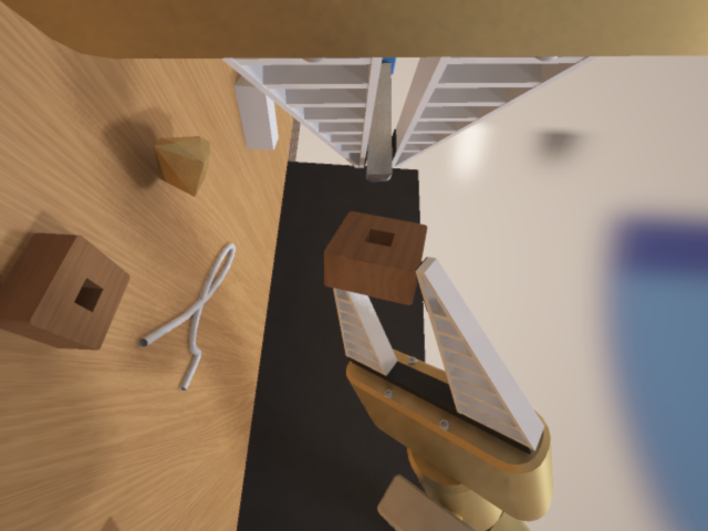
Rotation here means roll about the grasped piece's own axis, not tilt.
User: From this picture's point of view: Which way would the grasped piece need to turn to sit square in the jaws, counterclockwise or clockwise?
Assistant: Clockwise
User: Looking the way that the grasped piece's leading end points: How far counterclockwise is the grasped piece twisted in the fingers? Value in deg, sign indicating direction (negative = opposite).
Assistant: -28
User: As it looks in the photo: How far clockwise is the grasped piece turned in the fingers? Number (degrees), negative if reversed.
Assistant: -28
